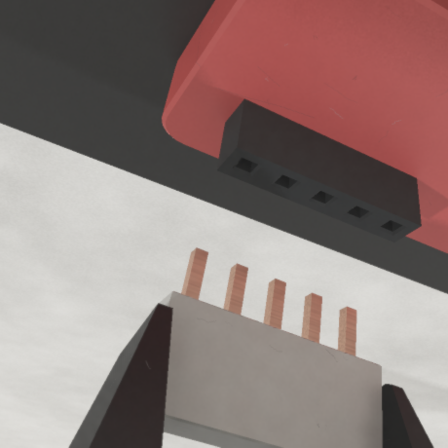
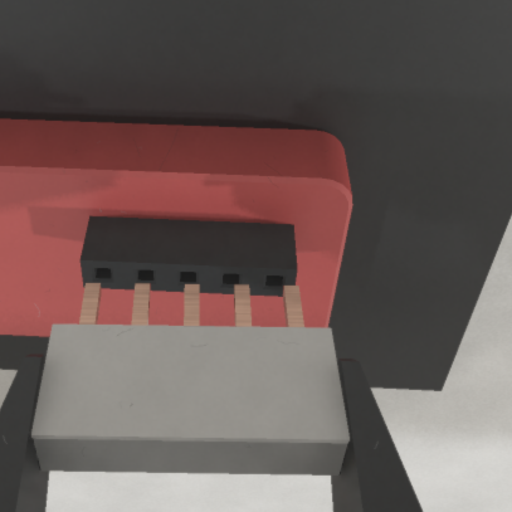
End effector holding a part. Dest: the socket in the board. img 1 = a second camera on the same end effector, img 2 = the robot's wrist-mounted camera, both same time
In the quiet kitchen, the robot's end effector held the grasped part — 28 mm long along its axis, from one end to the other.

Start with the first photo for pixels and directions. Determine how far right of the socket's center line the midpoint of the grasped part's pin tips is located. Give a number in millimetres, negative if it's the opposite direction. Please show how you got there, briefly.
Leading end at (277, 282), socket at (322, 199)
Gap along the axis ≈ 12.3 mm
Pushed straight in, it lands at (282, 225)
Its miss has a component of 39.1 px left
Scale that way ≈ 5.26 px/mm
Offset = 39.1 / 5.26 = 7.4 mm
Final answer: -7.4
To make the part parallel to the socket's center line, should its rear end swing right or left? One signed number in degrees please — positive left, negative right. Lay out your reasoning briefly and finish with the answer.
Leading end at (277, 282)
20 mm back along its center line: (263, 394)
If it were straight, that would be at (268, 395)
The difference has a component of 4.7 px left
At about 6.17 px/mm, that's 4.7 / 6.17 = 0.8 mm
Its rear end leans asin(0.8 / 20) = 2° that way, so its leading end points right
Final answer: -2
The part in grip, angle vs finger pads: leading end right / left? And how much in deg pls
0°
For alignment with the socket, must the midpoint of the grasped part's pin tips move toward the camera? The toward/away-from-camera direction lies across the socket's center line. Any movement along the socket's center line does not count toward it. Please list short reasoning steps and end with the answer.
The first photo: leading end at (277, 282), socket at (322, 199)
The second photo: leading end at (192, 288), socket at (188, 278)
Let g be the gap along the axis, d the offset away from the first photo's camera, and s the offset to the right in the first photo
s ≈ -7.4 mm
In the first photo it looks 15.6 mm out along the axis: 0.82 g + 0.57 d + 0.02 s = 15.6
In the second photo it looks 1.6 mm out along the axis: 0.77 g - 0.54 d + 0.35 s = 1.6
Solving: g = 12.4 mm, d = 9.9 mm
Final answer: yes
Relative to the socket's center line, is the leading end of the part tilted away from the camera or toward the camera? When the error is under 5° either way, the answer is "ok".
ok
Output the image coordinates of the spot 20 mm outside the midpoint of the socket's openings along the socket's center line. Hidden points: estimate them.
(319, 301)
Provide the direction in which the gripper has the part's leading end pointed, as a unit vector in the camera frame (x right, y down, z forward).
[0.13, -0.77, 0.63]
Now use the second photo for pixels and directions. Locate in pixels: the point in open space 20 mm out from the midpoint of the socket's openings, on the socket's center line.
(181, 373)
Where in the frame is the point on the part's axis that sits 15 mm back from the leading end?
(191, 369)
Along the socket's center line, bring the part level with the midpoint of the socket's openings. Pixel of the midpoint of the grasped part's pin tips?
(195, 233)
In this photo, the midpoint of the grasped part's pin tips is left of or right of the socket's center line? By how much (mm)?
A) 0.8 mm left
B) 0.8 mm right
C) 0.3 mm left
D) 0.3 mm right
B
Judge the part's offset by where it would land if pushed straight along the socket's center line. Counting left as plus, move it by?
0.8 mm
